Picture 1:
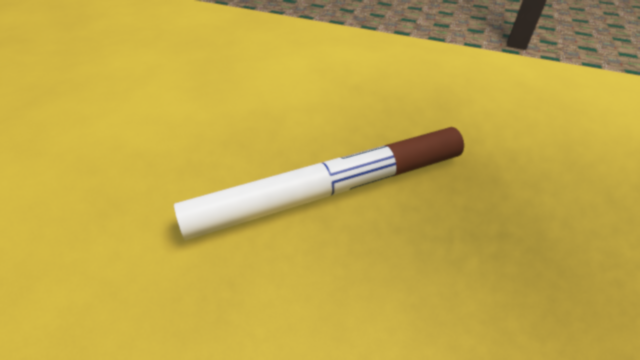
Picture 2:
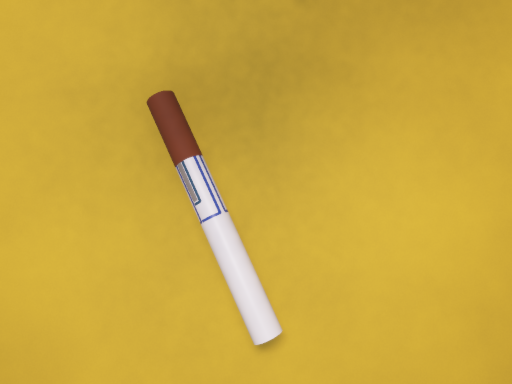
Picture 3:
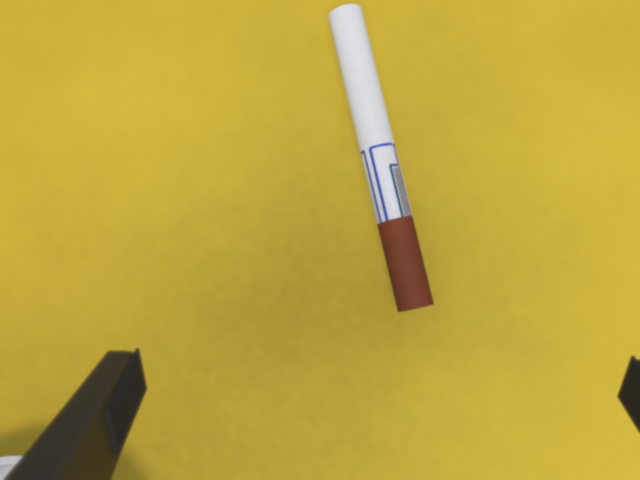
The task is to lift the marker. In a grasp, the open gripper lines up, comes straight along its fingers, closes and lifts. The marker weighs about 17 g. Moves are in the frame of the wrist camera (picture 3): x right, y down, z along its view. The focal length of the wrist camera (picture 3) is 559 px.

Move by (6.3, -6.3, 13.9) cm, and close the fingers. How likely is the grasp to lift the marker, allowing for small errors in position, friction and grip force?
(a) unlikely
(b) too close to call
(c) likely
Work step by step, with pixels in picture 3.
Open fingertips: (384, 155) and (595, 156)
Their height above the table: 1.3 cm
Way in: a finger hits the marker at (384, 170).
Answer: a

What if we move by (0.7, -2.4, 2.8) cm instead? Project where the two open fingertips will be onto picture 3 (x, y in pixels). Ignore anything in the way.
(209, 243) and (591, 248)
